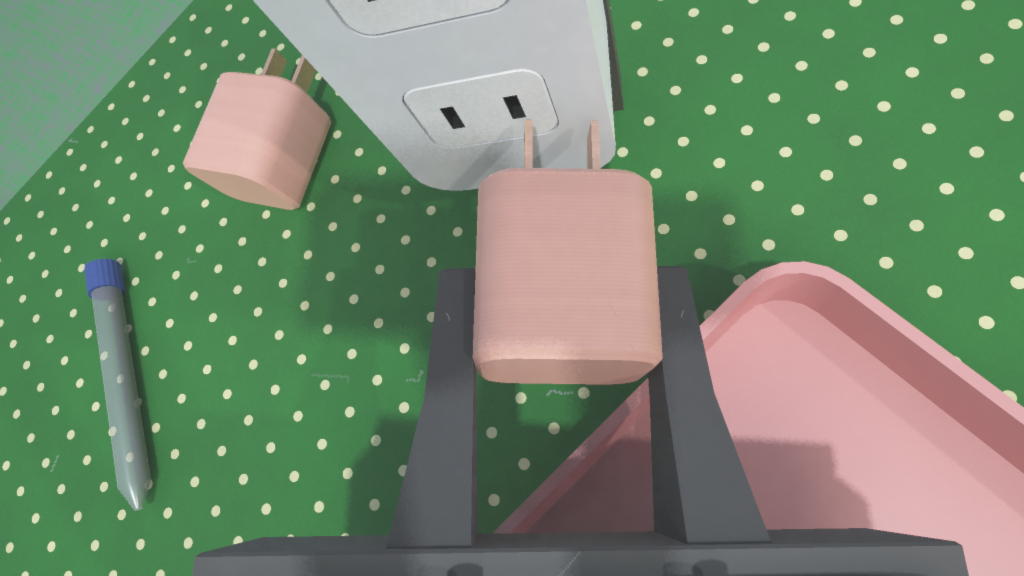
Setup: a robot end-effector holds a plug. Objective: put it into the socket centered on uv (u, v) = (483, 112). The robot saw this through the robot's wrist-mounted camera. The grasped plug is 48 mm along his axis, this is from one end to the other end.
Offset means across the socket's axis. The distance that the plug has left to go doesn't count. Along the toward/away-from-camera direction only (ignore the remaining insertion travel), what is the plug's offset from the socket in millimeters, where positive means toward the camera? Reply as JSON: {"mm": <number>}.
{"mm": -2.0}
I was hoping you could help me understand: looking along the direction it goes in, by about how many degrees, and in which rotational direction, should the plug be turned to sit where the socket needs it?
16° counterclockwise
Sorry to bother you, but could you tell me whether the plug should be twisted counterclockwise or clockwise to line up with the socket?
Counterclockwise
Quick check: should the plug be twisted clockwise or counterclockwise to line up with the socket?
counterclockwise
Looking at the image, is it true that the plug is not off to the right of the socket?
No
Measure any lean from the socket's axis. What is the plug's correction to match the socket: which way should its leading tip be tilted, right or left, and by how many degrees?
Left, 2 degrees
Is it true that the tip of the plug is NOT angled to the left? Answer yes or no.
yes
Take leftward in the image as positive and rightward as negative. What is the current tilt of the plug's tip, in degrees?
-2°
